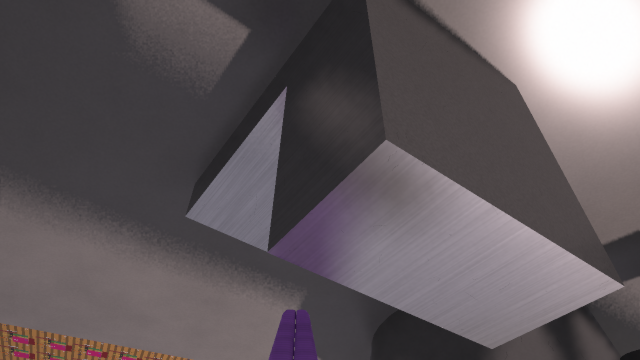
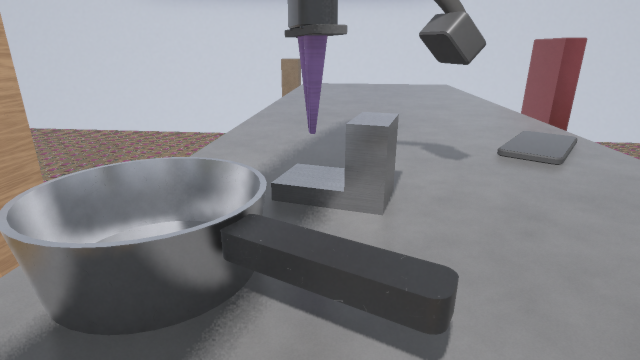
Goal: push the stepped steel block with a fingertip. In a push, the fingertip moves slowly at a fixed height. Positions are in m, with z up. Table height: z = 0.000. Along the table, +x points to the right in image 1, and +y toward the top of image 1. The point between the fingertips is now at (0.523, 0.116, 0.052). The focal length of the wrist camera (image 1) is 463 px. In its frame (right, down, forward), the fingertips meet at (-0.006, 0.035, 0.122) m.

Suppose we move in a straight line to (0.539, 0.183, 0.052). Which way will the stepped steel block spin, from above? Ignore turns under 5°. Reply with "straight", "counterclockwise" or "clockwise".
clockwise

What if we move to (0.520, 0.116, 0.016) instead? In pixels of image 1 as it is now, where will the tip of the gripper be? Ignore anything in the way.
(291, 210)

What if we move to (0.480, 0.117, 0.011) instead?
(170, 196)

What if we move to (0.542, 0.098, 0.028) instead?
(359, 275)

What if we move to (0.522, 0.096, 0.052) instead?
(294, 347)

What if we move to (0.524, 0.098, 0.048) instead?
(303, 329)

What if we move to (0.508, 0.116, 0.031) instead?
(250, 248)
